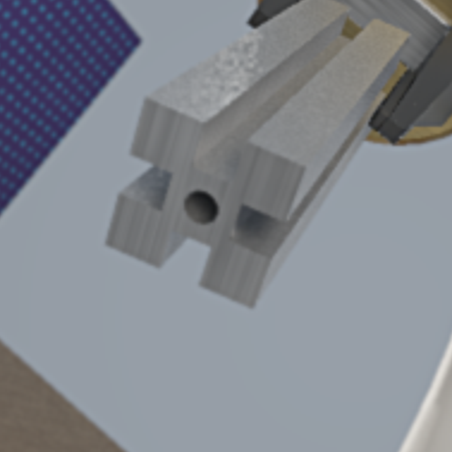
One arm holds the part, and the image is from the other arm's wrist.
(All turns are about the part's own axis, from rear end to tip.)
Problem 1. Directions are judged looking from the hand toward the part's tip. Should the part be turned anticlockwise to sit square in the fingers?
yes

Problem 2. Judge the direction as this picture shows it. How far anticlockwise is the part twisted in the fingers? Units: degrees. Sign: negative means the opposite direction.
17

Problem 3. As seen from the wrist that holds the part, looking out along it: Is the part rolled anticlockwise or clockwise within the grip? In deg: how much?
17° clockwise
